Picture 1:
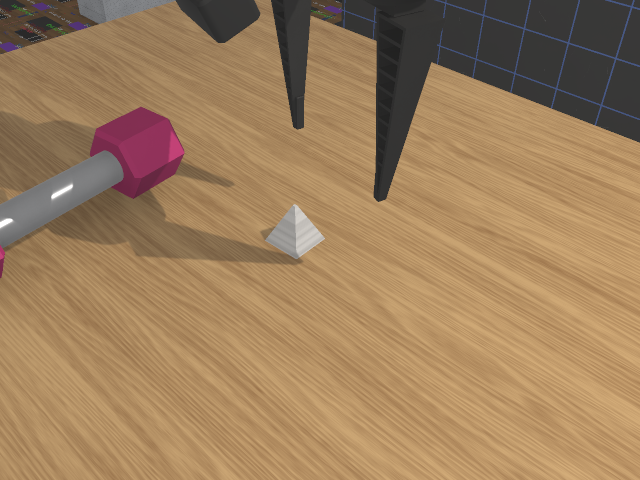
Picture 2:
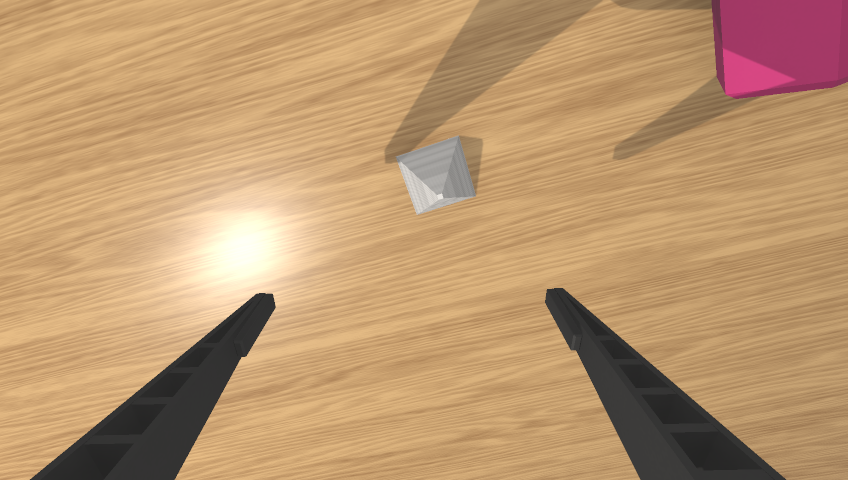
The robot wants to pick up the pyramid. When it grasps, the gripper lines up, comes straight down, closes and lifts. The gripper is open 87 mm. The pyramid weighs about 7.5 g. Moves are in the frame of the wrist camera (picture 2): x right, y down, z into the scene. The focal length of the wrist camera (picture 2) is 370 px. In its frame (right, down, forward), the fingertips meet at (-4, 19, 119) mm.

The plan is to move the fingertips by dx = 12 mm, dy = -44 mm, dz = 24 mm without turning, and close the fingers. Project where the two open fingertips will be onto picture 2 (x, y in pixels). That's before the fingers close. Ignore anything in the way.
(330, 176) and (554, 173)

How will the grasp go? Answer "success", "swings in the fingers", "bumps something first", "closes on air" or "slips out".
slips out

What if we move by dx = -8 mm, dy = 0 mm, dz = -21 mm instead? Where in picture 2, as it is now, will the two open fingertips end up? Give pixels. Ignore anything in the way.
(210, 313) and (539, 307)

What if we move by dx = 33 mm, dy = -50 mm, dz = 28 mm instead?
(386, 162) and (605, 159)

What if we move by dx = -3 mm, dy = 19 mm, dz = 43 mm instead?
(308, 327) and (506, 323)
